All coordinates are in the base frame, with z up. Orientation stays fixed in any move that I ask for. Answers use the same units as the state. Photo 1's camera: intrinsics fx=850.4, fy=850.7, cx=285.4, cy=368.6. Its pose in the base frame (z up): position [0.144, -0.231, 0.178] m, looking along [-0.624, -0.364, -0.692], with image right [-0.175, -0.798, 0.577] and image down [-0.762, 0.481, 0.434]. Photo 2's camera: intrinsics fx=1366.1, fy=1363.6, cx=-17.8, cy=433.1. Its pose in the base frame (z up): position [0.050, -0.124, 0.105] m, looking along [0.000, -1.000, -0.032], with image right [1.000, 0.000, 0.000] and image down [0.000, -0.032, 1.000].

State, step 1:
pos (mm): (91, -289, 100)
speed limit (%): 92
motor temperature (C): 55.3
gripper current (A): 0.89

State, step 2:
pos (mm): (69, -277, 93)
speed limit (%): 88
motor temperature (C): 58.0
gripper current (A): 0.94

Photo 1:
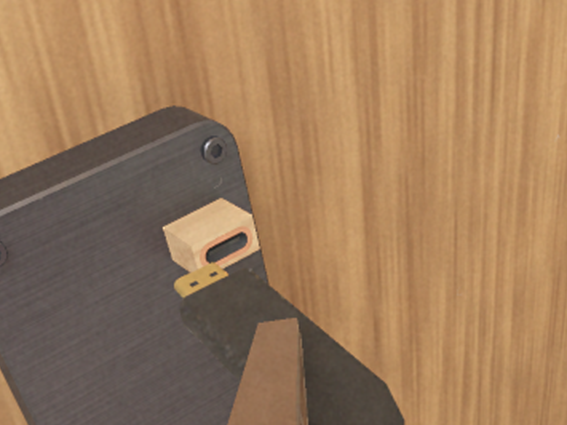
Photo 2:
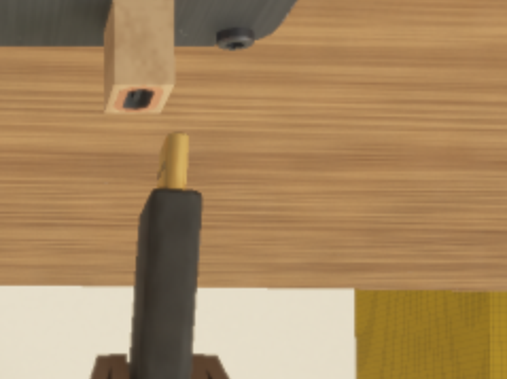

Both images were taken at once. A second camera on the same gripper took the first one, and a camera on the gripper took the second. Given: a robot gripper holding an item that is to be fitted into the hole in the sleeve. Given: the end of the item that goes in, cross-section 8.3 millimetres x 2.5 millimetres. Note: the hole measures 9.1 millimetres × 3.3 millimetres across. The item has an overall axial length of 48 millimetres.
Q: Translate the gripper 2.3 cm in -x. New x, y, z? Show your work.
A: Now at (69, -277, 93)
Move by (-23, 0, 0)
x: 69 - 23 = 46
y: -277 + 0 = -277
z: 93 + 0 = 93
Answer: (46, -277, 93)

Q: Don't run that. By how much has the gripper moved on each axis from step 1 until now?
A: (-22, 12, -7)

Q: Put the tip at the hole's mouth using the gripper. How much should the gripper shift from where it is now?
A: (-3, -10, -8)
